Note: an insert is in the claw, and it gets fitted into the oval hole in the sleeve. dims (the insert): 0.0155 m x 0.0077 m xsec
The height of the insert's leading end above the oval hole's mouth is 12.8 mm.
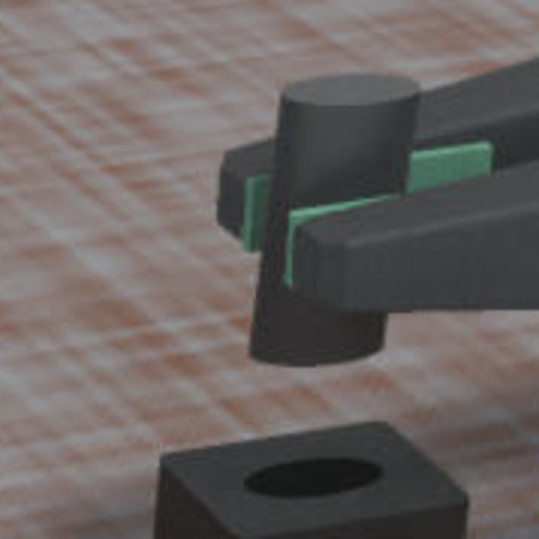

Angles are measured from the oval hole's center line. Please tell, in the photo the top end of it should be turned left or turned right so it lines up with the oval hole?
left

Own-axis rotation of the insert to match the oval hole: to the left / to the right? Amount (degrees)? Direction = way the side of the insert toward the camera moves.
Left, 2°

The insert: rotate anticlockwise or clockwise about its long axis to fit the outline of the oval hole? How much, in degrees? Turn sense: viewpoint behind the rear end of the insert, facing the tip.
Clockwise, 2°

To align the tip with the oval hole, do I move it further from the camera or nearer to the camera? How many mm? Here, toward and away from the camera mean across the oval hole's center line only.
Nearer, 3.8 mm
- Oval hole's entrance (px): (314, 477)
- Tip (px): (316, 348)
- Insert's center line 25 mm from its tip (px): (346, 122)
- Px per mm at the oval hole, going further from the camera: 4.4
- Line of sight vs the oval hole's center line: 63°
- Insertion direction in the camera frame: [-0.06, 0.90, 0.42]
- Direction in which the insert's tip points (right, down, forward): [-0.09, 0.90, 0.42]
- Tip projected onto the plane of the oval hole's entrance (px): (305, 460)
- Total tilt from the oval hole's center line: 2°
